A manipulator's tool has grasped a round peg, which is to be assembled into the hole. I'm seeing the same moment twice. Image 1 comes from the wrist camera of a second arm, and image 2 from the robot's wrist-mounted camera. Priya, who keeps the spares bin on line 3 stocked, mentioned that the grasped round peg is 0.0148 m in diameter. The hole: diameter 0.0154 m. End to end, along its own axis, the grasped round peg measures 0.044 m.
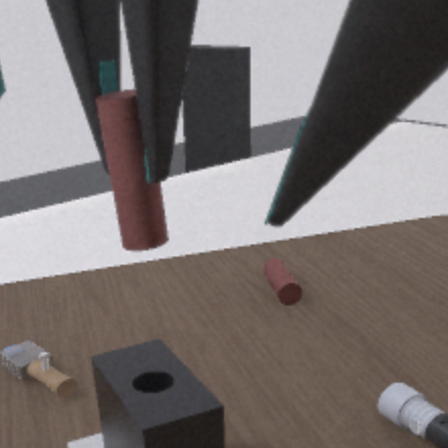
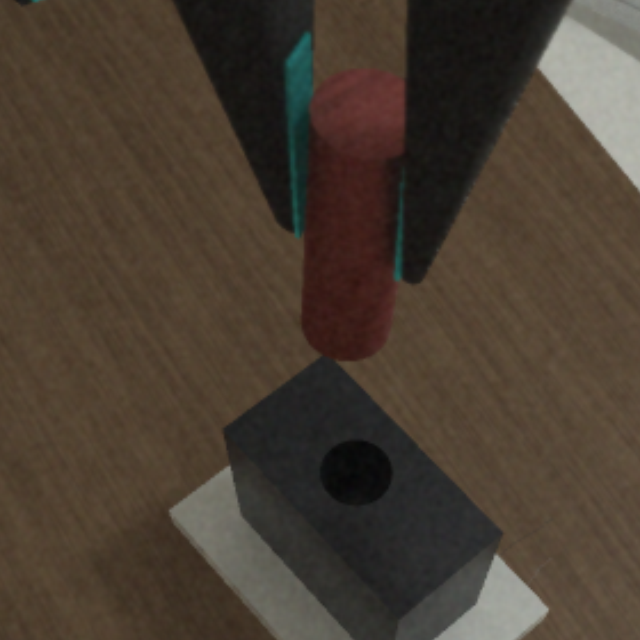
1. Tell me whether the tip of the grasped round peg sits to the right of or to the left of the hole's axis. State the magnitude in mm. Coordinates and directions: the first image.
1.8 mm right
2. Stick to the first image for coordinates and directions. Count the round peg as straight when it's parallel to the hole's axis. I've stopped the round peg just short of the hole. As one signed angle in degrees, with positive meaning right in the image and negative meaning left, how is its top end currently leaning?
-4°
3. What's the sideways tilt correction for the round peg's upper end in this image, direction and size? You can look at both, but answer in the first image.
Right, 4°
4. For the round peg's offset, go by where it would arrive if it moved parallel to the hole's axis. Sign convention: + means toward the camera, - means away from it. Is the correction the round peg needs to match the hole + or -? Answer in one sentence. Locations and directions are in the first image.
The correction is -.
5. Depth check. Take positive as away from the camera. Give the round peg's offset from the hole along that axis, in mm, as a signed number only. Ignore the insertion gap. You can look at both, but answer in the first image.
-2.2
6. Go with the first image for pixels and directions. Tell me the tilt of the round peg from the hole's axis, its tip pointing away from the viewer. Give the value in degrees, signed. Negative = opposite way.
1
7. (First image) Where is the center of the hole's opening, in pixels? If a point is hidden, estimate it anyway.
[153, 381]
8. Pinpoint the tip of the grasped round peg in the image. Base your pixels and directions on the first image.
[145, 242]
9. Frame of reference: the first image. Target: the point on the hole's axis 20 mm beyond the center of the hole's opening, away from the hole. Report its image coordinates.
[148, 332]
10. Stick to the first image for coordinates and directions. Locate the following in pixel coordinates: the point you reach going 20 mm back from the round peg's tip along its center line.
[135, 178]
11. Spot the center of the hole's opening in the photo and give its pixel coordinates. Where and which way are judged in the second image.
[356, 472]
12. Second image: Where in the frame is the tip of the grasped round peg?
[346, 322]
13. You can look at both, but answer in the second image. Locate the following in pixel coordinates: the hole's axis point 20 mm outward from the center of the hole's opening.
[357, 426]
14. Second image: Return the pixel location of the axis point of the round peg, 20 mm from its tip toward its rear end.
[355, 240]
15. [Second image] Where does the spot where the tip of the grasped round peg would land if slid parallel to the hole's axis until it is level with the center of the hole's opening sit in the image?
[344, 466]
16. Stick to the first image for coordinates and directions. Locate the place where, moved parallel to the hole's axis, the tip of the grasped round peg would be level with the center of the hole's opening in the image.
[158, 384]
